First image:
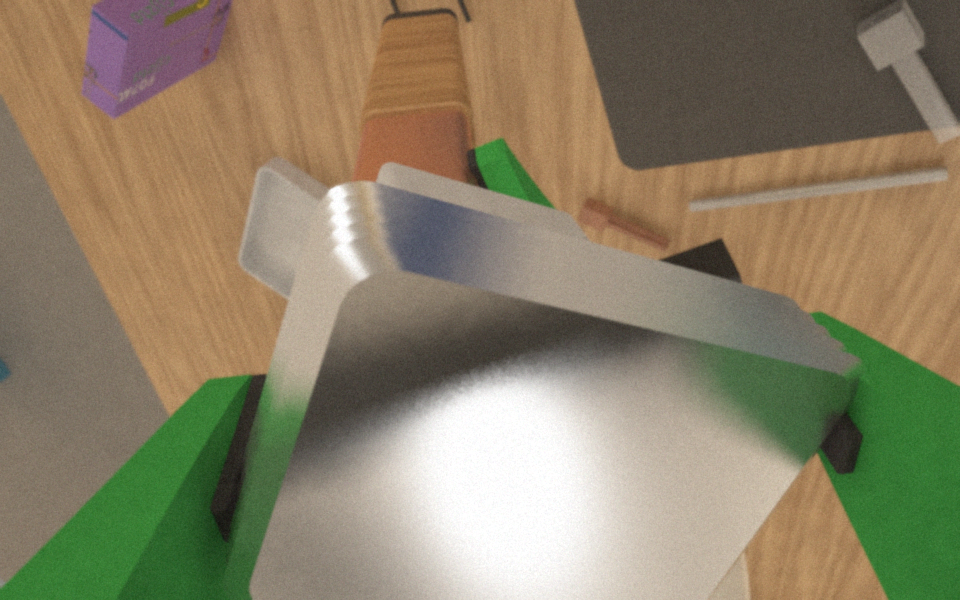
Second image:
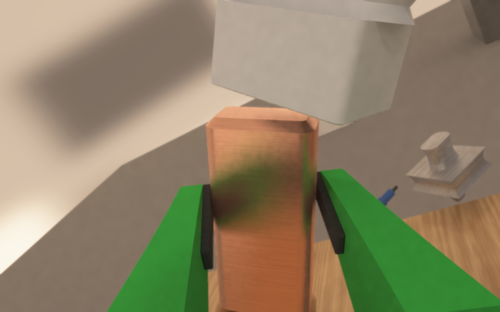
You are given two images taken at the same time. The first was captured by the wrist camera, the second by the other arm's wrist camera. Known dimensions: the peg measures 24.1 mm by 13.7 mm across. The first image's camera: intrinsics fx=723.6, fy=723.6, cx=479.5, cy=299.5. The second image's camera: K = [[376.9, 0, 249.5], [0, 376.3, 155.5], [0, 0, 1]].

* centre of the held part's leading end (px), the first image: (459, 250)
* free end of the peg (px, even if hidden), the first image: (414, 251)
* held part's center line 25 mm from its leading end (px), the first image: (492, 333)
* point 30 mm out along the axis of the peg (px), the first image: (411, 359)
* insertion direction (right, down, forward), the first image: [-0.06, -0.54, 0.84]
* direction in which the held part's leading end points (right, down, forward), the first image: [-0.20, -0.50, 0.84]
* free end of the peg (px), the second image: (262, 113)
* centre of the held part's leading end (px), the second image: (298, 95)
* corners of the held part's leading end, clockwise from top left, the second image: (207, 83), (271, 75), (392, 108), (340, 127)
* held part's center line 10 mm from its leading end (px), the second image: (306, 48)
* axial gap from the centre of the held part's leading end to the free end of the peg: 3.8 mm
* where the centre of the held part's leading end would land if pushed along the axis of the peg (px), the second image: (298, 112)
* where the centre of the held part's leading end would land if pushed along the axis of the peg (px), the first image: (458, 239)
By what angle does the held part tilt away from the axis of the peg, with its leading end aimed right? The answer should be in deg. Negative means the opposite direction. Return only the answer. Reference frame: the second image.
-8
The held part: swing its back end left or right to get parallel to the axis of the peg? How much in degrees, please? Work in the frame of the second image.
8° left
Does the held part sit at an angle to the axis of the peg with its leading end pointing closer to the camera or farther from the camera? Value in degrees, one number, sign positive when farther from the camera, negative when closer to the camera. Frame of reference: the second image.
1
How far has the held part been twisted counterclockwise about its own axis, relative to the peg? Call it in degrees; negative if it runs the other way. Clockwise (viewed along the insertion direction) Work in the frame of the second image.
-26
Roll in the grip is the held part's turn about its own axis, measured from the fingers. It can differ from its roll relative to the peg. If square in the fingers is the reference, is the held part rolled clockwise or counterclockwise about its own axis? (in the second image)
clockwise
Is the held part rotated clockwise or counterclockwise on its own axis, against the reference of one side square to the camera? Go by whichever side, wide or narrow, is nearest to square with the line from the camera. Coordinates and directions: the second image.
clockwise
